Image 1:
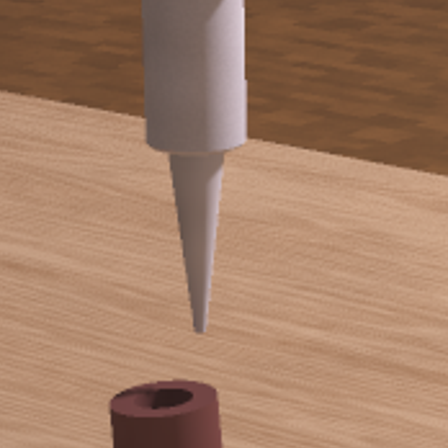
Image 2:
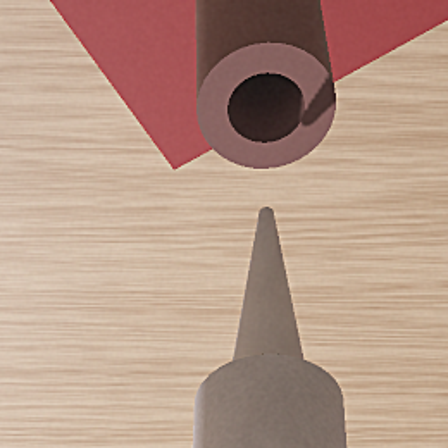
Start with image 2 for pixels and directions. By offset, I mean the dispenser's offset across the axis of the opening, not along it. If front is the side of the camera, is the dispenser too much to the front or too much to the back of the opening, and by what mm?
Too much to the back, 12 mm.

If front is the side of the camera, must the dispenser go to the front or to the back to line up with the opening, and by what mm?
To the front, 12 mm.

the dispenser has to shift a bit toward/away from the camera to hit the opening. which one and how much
toward, 12 mm

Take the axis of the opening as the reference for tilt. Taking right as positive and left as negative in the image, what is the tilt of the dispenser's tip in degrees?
2°

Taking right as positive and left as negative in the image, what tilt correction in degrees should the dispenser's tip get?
-2°

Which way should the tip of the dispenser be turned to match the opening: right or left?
Left

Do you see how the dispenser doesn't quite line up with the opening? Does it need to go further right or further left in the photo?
It needs to go further right.

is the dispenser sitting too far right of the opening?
no

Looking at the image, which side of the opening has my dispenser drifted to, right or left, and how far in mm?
Left, 1 mm

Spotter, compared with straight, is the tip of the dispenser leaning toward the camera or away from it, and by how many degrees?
Toward the camera, 3°

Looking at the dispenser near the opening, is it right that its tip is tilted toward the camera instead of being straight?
Yes
